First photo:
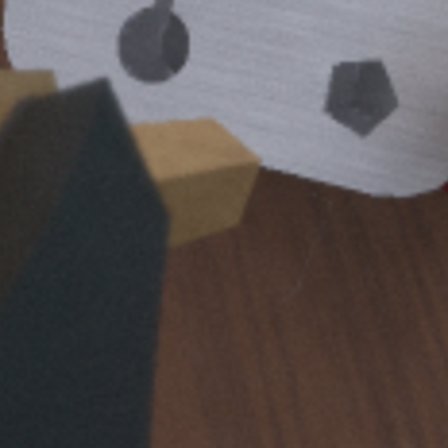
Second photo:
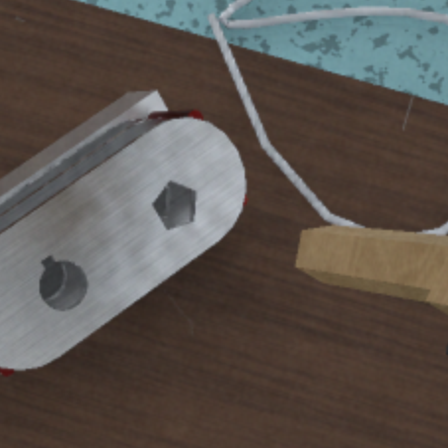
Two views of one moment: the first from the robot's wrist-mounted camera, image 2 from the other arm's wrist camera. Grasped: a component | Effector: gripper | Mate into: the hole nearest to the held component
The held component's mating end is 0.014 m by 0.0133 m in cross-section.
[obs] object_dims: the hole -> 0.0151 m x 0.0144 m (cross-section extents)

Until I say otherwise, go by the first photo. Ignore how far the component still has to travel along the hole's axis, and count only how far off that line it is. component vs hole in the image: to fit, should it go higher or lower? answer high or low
high
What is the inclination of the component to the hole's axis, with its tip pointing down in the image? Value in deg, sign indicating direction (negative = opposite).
+1.9
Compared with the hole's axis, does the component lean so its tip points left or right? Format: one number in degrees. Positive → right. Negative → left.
-0.9
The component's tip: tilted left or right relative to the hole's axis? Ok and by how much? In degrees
left, 0.9 deg
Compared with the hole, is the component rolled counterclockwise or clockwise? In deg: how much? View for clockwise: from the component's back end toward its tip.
counterclockwise, 28.7 deg
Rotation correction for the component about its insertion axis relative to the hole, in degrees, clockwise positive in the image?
+28.7
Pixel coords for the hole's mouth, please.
[360, 95]
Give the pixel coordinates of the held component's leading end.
[208, 175]
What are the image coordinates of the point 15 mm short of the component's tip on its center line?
[168, 183]
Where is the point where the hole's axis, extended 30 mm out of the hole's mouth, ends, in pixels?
[319, 102]
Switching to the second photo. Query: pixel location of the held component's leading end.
[320, 252]
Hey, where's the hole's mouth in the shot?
[176, 205]
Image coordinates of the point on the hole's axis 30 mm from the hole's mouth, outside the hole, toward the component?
[218, 212]
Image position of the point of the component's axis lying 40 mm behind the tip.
[415, 265]
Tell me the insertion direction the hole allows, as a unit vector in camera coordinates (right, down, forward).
[-0.37, -0.19, 0.91]
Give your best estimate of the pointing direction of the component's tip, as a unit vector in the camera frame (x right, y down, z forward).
[-0.36, -0.16, 0.92]
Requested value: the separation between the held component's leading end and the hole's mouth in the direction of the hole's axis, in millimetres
79.9 mm
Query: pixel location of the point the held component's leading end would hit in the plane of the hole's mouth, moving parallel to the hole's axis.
[187, 225]
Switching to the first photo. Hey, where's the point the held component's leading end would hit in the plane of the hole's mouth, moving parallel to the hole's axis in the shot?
[351, 133]
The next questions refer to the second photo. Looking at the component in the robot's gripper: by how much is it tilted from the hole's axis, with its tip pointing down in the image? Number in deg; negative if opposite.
+1.8
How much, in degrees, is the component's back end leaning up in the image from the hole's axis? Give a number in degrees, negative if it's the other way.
+1.8
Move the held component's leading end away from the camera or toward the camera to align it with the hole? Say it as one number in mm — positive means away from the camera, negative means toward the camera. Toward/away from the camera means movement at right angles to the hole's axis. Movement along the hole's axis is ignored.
-4.9
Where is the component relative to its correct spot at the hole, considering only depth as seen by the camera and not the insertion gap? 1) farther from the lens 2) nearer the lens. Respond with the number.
1
